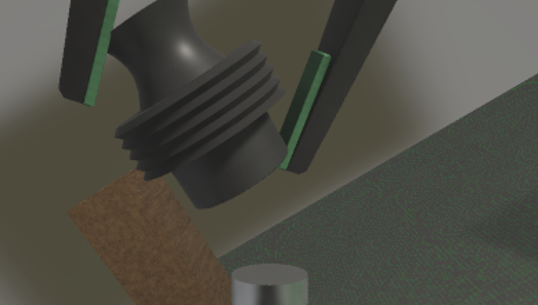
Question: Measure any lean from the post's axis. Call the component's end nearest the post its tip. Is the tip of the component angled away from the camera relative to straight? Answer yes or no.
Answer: yes
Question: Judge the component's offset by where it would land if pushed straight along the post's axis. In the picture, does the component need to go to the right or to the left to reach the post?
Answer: It needs to go to the right.
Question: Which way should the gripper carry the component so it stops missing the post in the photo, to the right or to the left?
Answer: It should carry it to the right.
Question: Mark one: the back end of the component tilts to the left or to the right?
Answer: left
